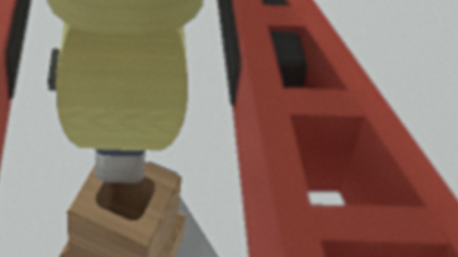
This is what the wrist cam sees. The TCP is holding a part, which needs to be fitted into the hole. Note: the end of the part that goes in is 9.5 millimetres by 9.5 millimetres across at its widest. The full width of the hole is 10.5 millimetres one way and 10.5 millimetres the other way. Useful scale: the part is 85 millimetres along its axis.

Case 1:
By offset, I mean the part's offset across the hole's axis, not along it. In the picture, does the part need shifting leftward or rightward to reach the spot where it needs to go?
It needs shifting rightward.

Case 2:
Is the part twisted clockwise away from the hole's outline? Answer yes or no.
No

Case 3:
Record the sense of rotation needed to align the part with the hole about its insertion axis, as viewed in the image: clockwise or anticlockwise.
clockwise

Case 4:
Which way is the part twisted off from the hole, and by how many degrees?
Counterclockwise, 24°
